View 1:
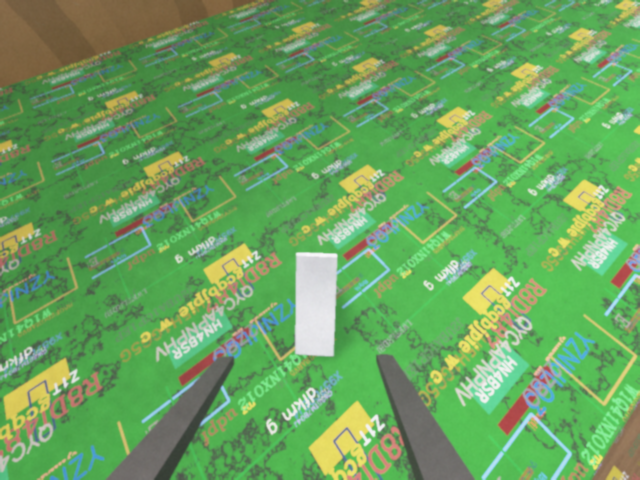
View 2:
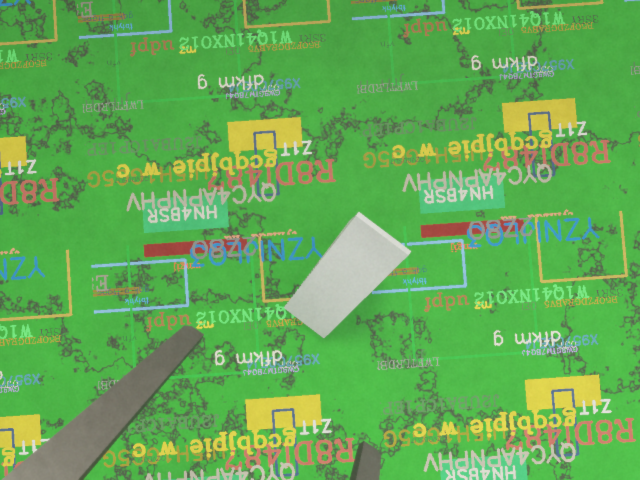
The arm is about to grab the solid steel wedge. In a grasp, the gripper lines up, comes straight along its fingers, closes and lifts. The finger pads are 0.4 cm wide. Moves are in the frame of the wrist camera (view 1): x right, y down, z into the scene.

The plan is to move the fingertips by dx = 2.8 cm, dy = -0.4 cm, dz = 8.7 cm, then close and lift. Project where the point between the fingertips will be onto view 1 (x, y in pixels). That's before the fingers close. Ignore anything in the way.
(346, 300)

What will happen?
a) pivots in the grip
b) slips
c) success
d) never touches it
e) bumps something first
e
